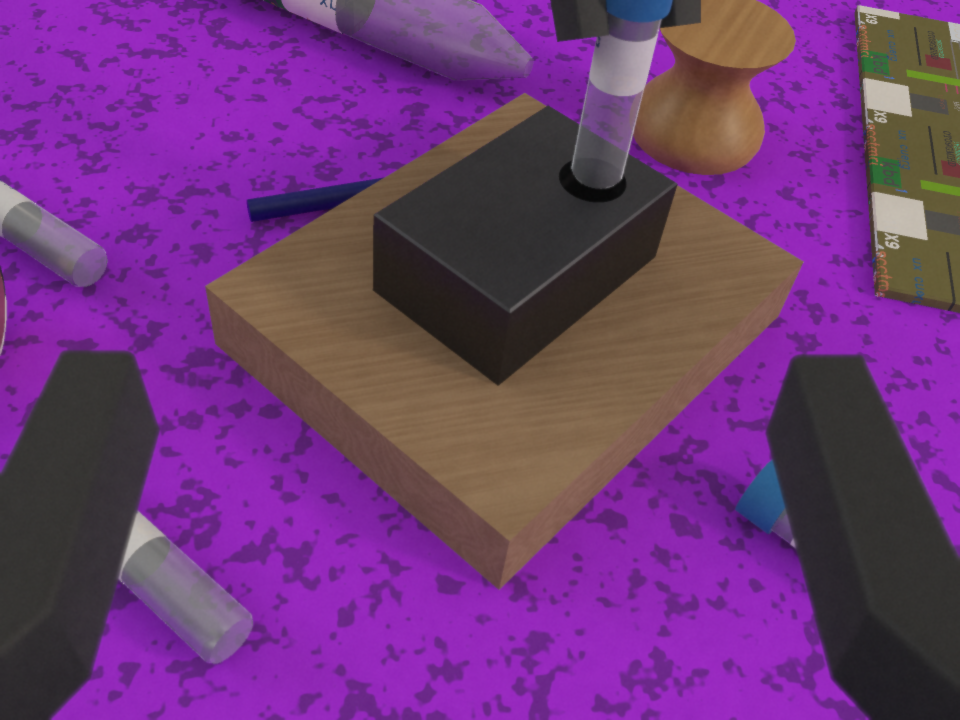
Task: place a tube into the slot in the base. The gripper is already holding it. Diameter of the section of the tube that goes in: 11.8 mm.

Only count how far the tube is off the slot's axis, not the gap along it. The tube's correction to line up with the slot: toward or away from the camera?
Toward
